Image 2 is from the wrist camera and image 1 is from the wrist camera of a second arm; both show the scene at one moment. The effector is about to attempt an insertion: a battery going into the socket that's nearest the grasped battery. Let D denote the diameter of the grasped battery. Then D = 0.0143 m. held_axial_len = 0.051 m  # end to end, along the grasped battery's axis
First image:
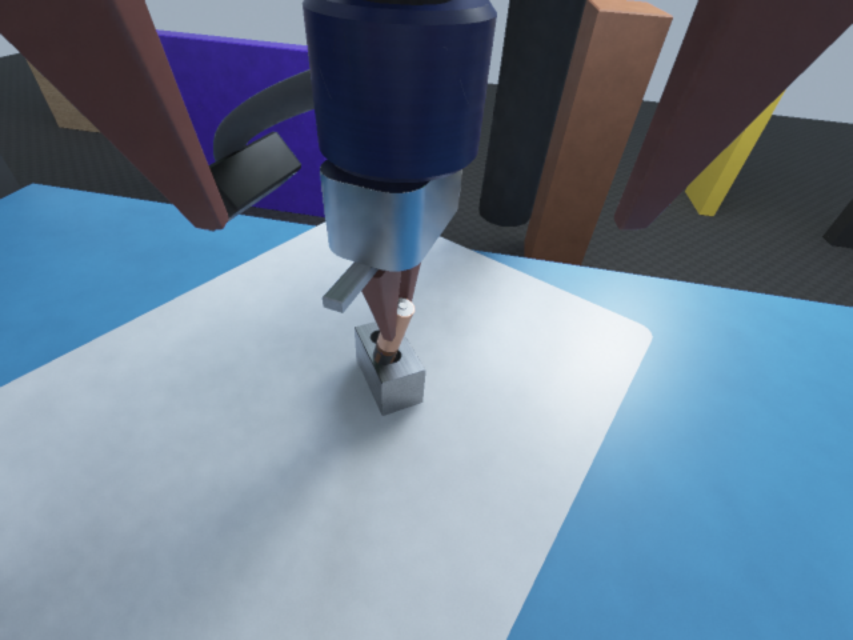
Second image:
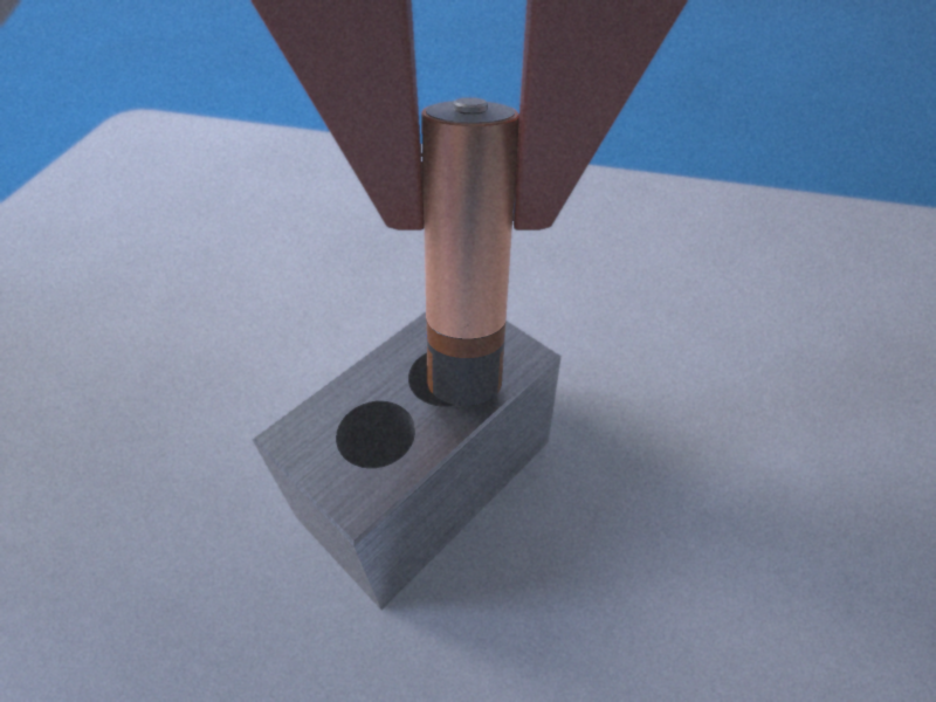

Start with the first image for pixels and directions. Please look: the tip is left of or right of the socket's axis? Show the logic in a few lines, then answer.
Tip at (383, 356), socket at (390, 355)
Gap along the axis ≈ 1.8 mm
Pushed straight in, it lands at (383, 357)
Its miss has a component of 7.0 px left
Scale that way ≈ 1.54 px/mm
Offset = 7.0 / 1.54 = 4.5 mm
So: Left
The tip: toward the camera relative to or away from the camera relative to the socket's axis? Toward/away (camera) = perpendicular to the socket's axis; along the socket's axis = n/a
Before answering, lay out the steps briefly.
The first image: tip at (383, 356), socket at (390, 355)
The second image: tip at (464, 382), socket at (445, 376)
Let g be the gap along the axis, d the offset away from the first image's camera, and s the offset to the right in the first image
s ≈ -4.5 mm
In the first image it looks -0.5 mm out along the axis: 0.68 g + 0.73 d + 0.01 s = -0.5
In the second image it looks 3.7 mm across the axis (right is positive): -0.94 d - 0.33 s = 3.7
Solving: g = 1.9 mm, d = -2.4 mm
So: Toward
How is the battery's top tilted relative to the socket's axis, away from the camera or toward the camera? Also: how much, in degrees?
9° toward
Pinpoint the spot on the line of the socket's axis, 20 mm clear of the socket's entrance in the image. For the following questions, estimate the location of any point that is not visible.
(390, 333)
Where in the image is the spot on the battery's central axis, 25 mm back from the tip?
(392, 333)
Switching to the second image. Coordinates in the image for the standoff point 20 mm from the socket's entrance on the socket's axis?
(438, 305)
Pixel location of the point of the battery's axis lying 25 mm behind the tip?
(467, 266)
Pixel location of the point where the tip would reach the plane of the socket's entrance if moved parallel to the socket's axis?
(465, 388)
